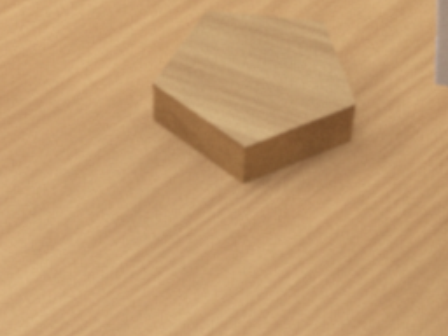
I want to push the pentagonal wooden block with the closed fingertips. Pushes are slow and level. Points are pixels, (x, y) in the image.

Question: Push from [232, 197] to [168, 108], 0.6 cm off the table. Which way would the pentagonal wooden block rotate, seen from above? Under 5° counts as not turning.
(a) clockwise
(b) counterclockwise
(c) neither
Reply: a

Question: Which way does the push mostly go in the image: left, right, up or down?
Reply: up
